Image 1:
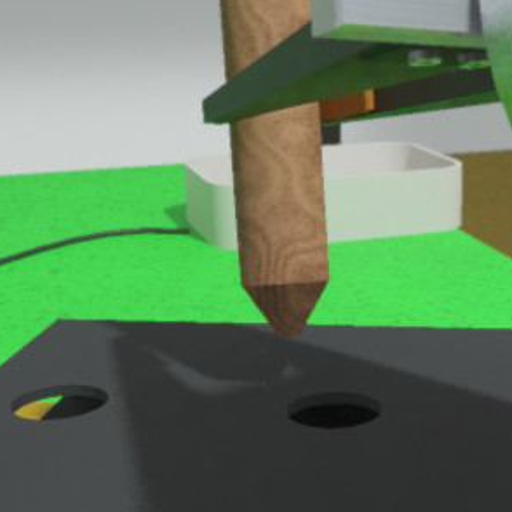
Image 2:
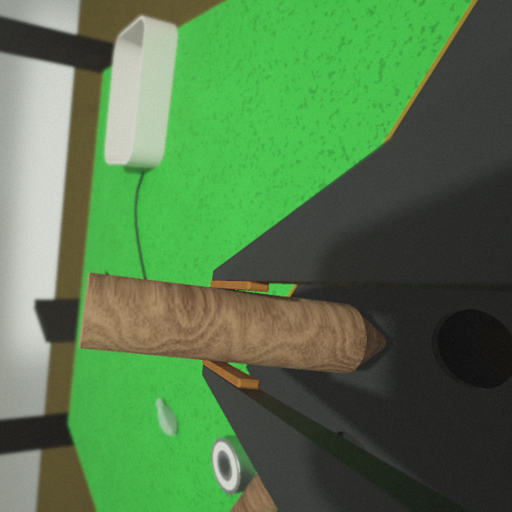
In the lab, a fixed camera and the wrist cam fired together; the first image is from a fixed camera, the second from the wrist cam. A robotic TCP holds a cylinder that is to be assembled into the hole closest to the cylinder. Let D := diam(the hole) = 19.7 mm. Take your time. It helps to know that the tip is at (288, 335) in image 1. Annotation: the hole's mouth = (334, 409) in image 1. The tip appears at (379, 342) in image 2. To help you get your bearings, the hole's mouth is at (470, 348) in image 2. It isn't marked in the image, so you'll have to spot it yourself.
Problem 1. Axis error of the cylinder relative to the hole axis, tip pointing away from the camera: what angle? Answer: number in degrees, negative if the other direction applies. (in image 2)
-11
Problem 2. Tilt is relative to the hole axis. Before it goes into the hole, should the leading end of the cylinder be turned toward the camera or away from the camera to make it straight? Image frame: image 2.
away
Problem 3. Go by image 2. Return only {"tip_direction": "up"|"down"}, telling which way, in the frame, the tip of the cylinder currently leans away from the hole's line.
{"tip_direction": "down"}
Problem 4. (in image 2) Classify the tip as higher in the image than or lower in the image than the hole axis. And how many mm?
higher, 3 mm
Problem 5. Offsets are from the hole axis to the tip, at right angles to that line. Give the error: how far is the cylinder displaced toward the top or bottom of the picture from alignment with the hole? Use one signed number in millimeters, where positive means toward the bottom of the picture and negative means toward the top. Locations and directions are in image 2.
-3 mm
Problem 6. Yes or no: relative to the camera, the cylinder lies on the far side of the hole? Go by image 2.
Yes
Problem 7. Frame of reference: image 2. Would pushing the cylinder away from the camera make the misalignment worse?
Yes
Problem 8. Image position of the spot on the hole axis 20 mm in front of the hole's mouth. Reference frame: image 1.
(331, 315)
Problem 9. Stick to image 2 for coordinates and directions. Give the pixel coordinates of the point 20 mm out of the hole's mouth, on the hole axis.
(416, 352)
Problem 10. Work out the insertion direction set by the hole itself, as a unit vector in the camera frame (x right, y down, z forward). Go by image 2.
[0.92, 0.04, 0.38]
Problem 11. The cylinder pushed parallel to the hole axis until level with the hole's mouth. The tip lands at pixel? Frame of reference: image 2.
(408, 340)
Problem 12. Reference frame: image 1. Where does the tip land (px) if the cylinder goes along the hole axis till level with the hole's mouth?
(291, 386)
